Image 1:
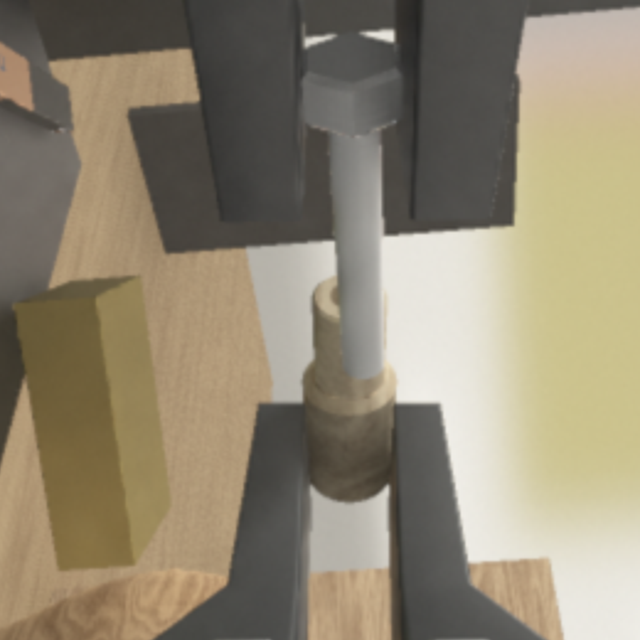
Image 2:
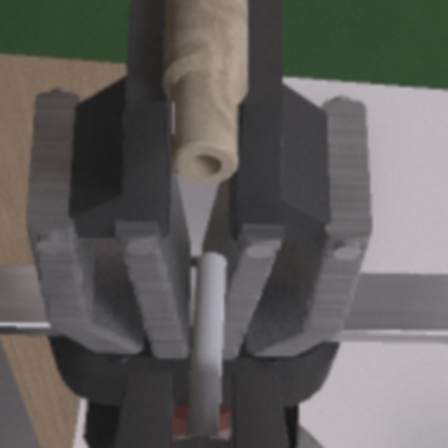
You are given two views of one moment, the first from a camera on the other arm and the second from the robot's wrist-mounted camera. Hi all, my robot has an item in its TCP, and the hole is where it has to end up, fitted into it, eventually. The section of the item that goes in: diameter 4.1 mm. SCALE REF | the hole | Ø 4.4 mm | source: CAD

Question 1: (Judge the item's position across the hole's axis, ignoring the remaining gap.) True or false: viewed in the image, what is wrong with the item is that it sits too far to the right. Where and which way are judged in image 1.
True
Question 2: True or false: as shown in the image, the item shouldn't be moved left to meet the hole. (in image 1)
False
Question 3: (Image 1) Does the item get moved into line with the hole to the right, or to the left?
left
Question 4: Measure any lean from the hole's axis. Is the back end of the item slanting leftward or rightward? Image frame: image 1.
It slants leftward.
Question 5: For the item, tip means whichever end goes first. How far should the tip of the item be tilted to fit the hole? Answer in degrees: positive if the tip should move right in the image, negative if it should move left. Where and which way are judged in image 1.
-2°
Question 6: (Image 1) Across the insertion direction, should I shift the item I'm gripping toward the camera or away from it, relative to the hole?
I should shift it away from the camera.
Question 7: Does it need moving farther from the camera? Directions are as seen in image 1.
Yes.
